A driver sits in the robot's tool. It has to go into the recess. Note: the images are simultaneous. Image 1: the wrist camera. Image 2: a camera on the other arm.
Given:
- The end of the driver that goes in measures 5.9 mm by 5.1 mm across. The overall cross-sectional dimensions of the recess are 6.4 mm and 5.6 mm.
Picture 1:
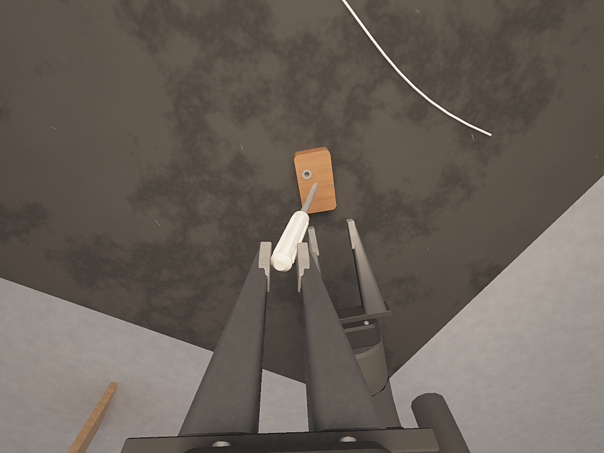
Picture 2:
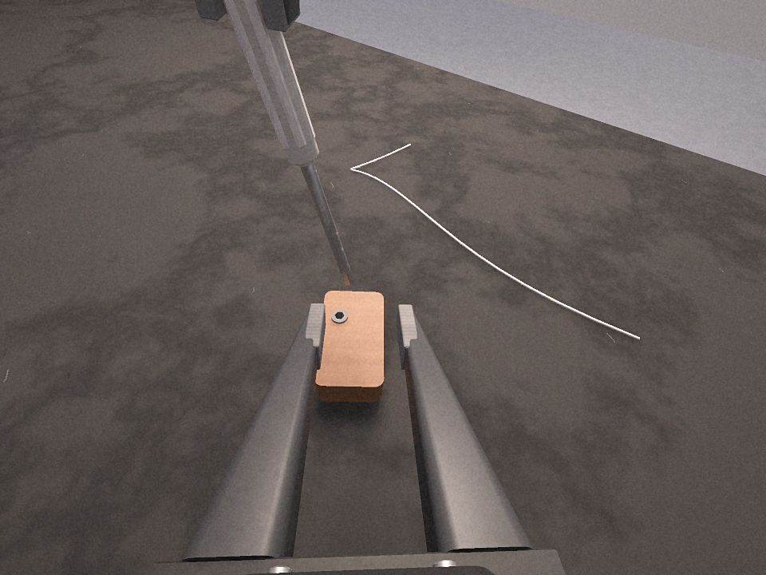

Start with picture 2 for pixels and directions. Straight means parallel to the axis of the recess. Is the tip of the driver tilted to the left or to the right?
The tip is tilted to the right.
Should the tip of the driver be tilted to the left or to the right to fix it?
The tip should be tilted to the left.
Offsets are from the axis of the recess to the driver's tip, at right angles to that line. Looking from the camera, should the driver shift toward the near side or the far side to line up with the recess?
Far side
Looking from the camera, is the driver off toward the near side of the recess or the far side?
Near side
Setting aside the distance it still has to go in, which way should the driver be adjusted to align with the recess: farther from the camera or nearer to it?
Farther
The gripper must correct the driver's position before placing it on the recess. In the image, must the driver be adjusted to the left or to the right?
To the left
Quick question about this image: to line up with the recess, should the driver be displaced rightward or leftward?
It should be displaced leftward.
